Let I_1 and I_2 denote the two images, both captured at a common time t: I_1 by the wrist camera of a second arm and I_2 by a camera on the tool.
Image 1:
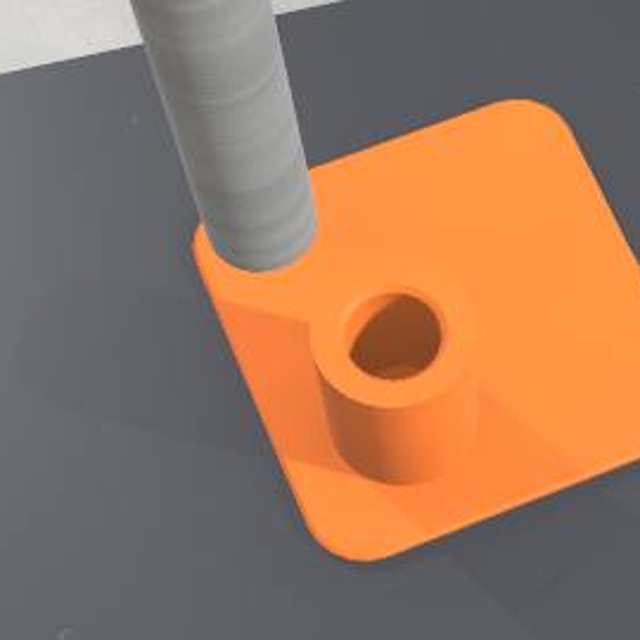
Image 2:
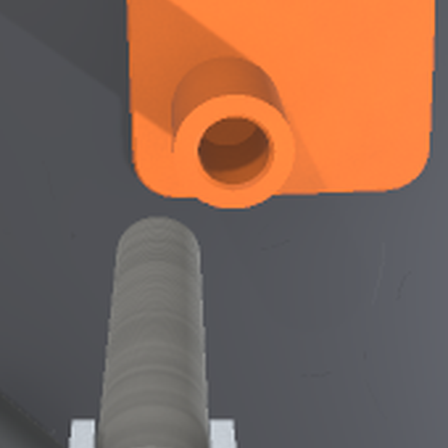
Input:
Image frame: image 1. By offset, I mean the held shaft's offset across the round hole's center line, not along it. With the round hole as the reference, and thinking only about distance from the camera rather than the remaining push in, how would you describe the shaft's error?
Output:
Closer to the camera than the target

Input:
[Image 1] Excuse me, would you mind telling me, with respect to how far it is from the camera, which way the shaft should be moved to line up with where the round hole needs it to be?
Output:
Farther from the camera

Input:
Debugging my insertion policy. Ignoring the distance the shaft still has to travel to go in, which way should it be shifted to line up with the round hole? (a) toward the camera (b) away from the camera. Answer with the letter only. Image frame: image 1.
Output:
b

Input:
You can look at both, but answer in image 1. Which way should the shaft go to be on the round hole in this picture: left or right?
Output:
right
